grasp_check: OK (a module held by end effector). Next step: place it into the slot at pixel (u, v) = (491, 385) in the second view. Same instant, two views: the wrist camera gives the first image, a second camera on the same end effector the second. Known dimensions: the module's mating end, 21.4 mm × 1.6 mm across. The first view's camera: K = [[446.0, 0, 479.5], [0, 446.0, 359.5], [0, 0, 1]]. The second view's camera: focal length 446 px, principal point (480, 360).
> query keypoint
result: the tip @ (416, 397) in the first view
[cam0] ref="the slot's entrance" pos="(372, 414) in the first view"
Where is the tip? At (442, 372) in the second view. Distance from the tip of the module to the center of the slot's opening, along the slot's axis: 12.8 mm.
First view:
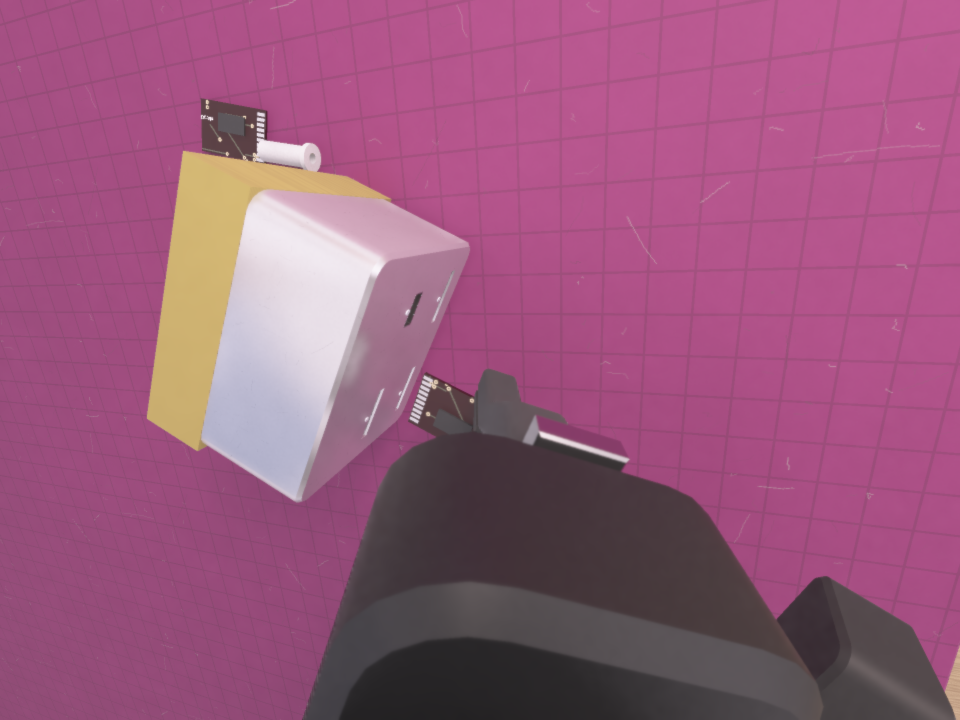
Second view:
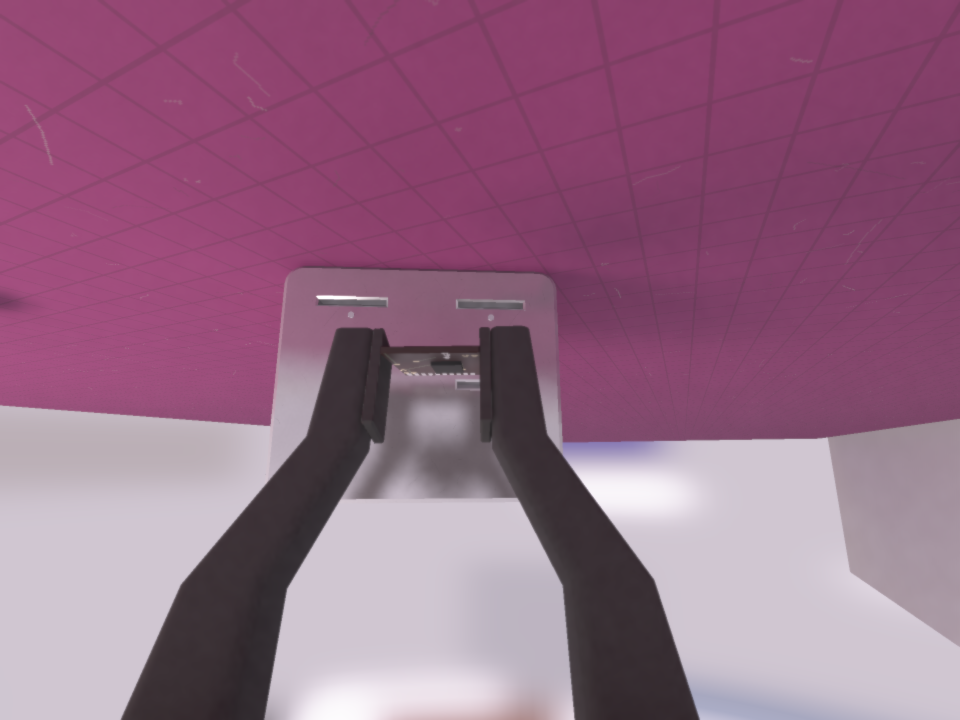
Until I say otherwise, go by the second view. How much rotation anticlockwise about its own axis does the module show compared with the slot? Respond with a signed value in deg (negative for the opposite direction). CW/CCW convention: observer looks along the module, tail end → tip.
+0.6
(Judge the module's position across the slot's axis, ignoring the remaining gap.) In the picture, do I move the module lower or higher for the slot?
Move it lower in the picture.
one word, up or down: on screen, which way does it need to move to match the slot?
down
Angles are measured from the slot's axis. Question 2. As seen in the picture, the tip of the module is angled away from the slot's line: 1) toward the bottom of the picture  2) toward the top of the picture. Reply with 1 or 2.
2
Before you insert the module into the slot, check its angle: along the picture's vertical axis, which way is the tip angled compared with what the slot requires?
Up
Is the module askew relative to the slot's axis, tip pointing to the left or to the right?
Right
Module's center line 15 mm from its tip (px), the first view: (452, 415)
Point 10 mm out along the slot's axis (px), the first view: (394, 427)
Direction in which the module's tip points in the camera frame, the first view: [-0.88, -0.43, 0.20]
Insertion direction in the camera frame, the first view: [-0.87, -0.48, 0.13]
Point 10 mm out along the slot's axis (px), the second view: (494, 379)
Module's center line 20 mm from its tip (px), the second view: (436, 360)
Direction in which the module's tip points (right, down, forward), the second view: [0.00, 0.17, 0.98]
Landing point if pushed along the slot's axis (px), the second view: (443, 380)
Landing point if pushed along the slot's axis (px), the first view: (387, 380)
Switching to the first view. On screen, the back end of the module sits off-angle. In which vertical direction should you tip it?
Down
